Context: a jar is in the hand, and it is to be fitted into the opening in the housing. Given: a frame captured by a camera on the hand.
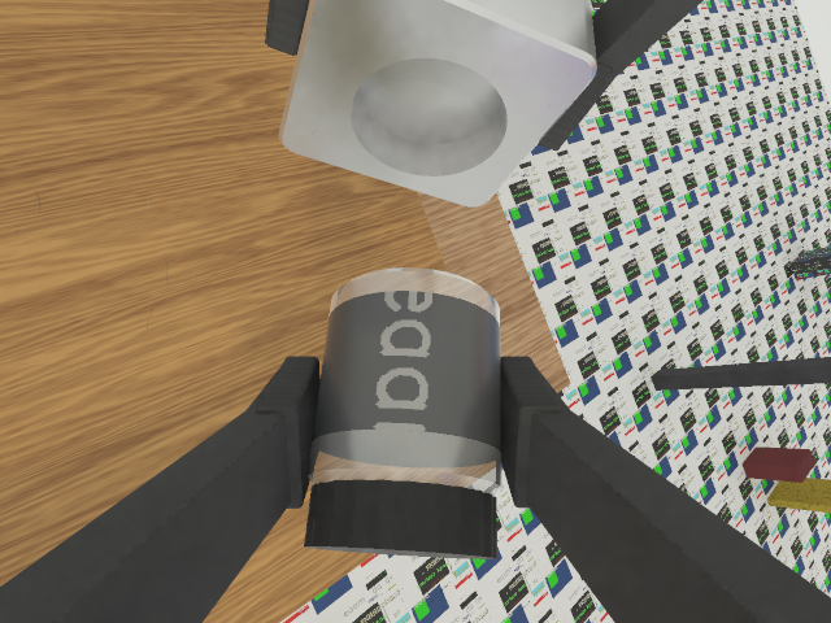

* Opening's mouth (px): [428, 124]
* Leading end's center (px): [415, 305]
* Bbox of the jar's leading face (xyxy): [340, 267, 491, 334]
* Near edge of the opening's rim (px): [433, 58]
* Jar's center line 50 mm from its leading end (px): [402, 510]
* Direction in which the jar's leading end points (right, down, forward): [0.06, -0.90, 0.42]
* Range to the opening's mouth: 17.3 cm
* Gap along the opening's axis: 57.8 mm
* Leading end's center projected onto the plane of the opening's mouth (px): [429, 135]
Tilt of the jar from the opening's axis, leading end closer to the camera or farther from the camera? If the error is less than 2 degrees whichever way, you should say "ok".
ok
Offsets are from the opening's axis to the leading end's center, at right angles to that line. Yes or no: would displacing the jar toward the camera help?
Yes
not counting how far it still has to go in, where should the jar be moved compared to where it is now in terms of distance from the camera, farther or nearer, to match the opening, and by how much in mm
nearer, 4.2 mm
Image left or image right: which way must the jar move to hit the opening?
Image left
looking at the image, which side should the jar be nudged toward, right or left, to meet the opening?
left
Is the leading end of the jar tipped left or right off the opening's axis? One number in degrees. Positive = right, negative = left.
-1
